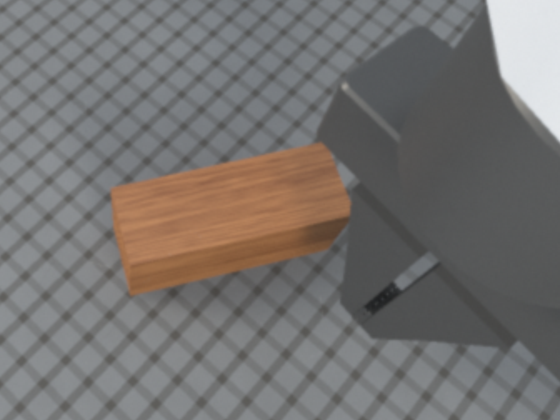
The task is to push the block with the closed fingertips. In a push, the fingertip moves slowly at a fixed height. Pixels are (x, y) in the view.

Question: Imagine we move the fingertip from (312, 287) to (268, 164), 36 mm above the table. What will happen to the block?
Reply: It slides, and turns counterclockwise by about 45° (seen from above).
